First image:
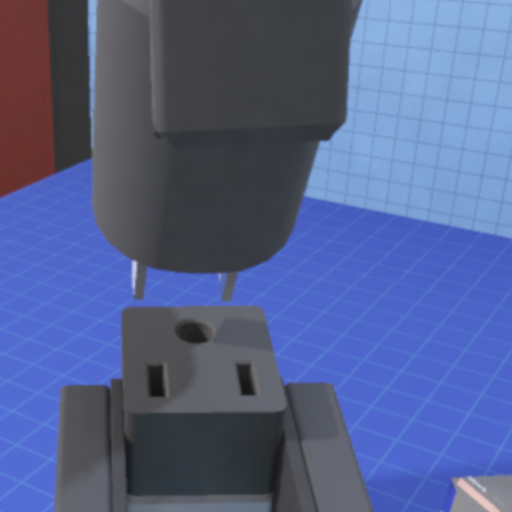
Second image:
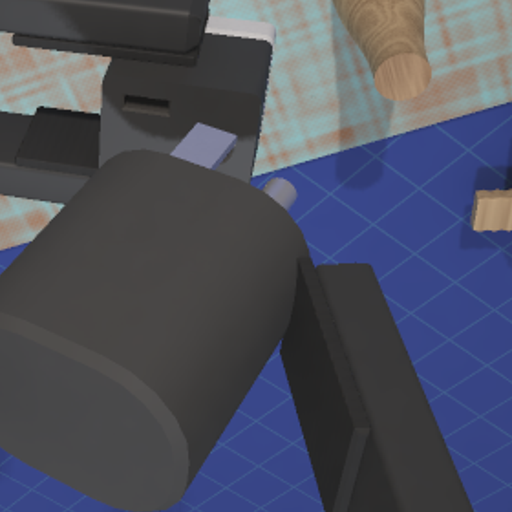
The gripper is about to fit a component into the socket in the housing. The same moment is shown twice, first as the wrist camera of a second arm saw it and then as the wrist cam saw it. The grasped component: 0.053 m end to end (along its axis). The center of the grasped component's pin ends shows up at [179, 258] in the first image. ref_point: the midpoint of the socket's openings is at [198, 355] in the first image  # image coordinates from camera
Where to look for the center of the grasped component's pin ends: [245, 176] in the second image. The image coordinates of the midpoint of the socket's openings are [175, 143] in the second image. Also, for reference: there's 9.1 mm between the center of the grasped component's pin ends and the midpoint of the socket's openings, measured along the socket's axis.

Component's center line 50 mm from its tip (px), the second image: [72, 401]

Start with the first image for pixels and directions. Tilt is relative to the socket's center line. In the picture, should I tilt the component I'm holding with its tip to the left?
No

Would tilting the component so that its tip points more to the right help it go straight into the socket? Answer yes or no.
yes
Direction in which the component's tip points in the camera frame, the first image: [-0.03, 0.57, 0.82]
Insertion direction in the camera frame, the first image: [0.01, 0.78, 0.62]
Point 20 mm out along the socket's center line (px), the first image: [206, 238]
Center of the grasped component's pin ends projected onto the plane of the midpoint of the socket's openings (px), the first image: [176, 307]
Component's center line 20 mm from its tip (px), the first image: [194, 160]

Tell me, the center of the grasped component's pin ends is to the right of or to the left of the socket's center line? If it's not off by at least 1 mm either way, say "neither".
Left

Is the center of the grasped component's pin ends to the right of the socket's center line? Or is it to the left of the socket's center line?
Left

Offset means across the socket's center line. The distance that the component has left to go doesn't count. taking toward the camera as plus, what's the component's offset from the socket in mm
-11.6 mm

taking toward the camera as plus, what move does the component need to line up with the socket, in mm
+11.6 mm
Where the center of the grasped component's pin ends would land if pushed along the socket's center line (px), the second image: [252, 142]

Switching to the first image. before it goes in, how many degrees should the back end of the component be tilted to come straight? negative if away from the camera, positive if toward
-16.7°
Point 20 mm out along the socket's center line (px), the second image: [152, 220]

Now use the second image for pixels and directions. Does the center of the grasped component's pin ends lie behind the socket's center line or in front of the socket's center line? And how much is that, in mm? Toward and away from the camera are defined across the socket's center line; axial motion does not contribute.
In front, 3.7 mm
